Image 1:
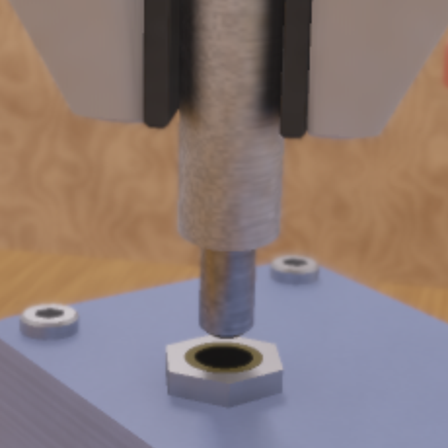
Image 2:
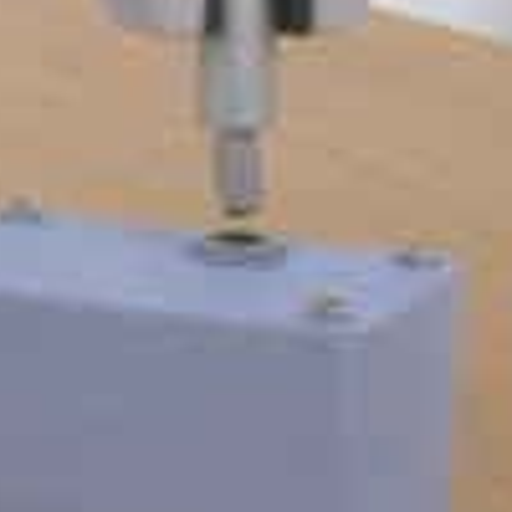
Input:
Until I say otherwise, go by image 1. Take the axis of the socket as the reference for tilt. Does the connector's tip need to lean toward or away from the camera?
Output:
It needs to lean toward the camera.
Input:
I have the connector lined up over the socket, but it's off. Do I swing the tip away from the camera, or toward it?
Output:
Toward the camera.
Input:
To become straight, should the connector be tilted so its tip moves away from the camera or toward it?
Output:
It should be tilted so its tip moves toward the camera.
